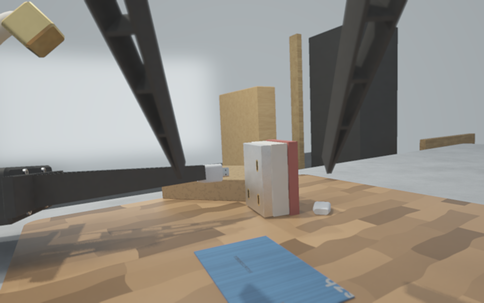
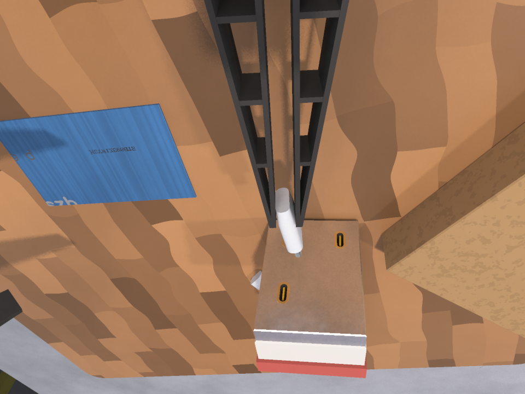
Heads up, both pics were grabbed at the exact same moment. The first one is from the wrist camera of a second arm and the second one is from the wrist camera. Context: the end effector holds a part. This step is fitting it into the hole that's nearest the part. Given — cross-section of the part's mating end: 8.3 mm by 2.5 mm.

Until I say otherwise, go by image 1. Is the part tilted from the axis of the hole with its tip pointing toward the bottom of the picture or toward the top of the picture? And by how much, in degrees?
down, 1°
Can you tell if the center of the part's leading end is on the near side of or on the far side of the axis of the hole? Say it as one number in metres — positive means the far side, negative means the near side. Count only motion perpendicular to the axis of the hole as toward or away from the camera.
0.0079
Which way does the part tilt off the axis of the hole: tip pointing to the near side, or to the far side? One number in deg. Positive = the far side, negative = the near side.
9
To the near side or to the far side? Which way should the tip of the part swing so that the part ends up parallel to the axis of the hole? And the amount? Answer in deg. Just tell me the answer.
near side, 9°
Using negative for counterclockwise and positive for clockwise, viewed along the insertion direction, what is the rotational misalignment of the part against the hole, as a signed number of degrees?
-6°
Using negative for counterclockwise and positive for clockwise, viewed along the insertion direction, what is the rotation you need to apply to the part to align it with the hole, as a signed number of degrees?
+6°
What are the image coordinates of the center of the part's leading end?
[228, 172]
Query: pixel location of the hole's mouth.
[257, 165]
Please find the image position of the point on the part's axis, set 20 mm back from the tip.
[207, 173]
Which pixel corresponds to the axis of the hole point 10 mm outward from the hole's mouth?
[246, 166]
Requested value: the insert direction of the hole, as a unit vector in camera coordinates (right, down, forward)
[0.94, -0.07, 0.33]
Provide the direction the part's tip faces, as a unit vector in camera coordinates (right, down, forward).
[0.89, -0.04, 0.46]
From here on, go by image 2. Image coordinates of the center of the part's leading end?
[298, 249]
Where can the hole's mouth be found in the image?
[283, 292]
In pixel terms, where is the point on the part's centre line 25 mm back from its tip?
[284, 207]
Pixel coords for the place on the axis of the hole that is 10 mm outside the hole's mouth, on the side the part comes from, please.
[281, 279]
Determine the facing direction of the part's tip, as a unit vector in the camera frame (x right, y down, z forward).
[0.24, 0.70, 0.68]
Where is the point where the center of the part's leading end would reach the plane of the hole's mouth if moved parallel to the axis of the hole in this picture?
[300, 284]
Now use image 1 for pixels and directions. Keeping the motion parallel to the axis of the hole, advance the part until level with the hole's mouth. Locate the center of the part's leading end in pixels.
[254, 169]
